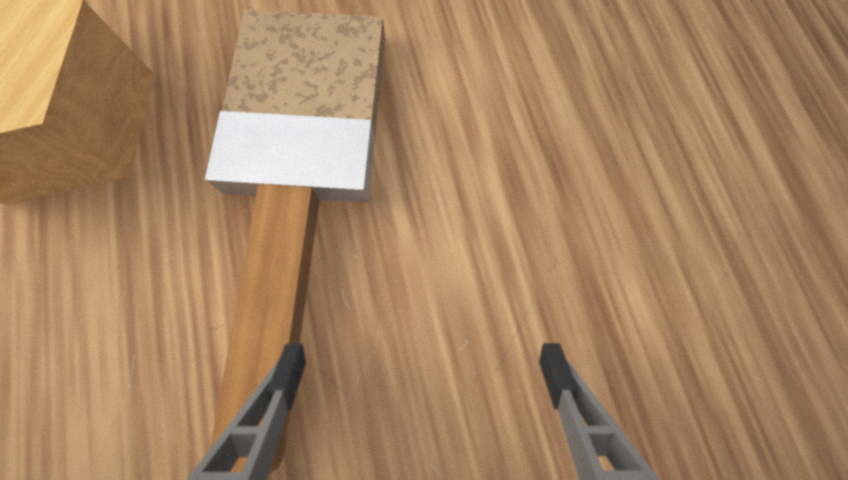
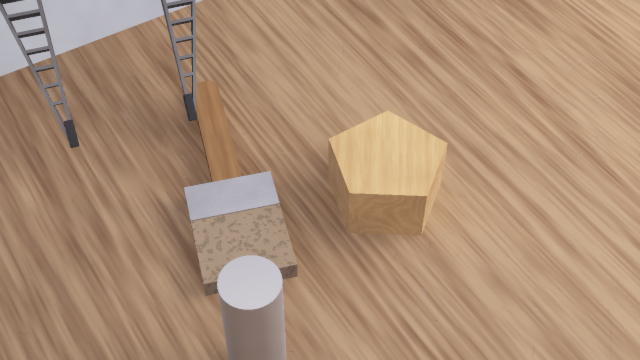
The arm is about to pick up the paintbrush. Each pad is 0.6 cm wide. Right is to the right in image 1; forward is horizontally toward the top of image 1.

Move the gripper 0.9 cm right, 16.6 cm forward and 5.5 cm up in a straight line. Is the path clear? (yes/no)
no
